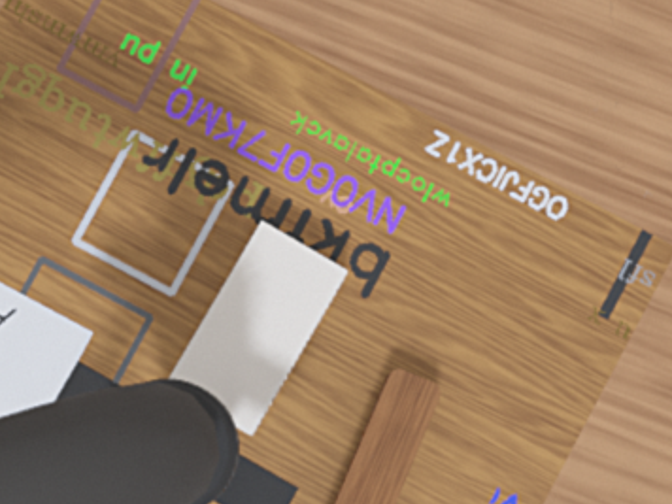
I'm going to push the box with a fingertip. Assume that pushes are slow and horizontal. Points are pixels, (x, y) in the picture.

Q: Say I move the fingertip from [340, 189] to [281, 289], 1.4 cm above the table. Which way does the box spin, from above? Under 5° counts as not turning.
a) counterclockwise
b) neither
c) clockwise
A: b
